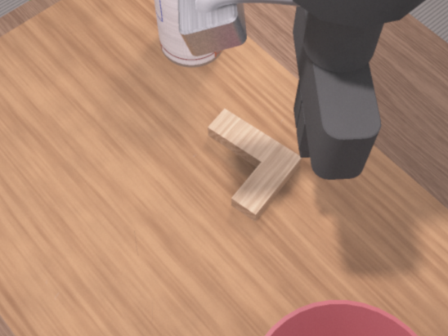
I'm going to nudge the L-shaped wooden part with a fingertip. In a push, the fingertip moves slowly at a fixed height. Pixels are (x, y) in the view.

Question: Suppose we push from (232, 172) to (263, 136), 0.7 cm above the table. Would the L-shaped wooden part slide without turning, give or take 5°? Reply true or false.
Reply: false
